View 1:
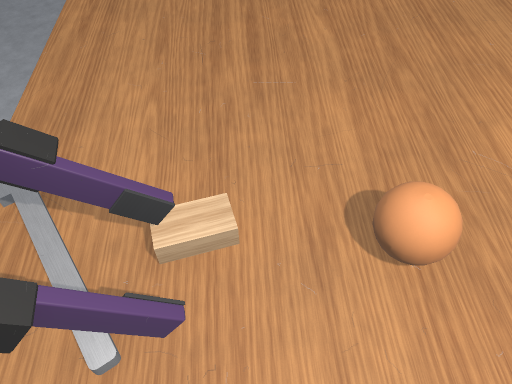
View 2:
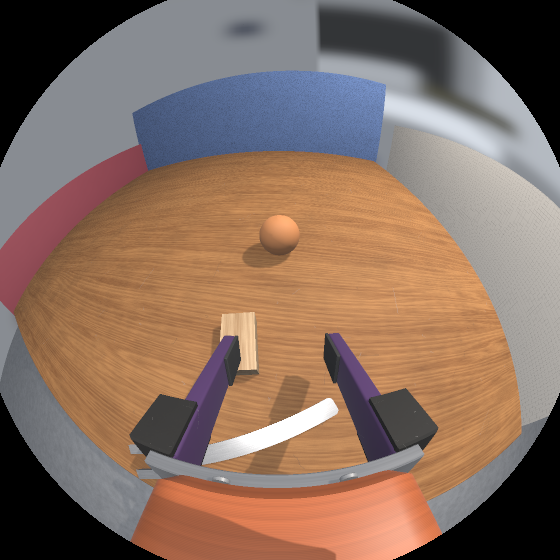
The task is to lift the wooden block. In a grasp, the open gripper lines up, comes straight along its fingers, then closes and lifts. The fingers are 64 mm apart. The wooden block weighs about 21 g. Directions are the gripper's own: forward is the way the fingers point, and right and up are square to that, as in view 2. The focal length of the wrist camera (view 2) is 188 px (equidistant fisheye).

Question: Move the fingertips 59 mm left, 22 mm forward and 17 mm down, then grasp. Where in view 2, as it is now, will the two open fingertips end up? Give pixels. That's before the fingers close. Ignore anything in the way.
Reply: [188, 348] and [252, 352]

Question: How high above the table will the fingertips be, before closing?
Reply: 9 mm

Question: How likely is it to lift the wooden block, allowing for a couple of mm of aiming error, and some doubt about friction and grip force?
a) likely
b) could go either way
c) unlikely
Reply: c
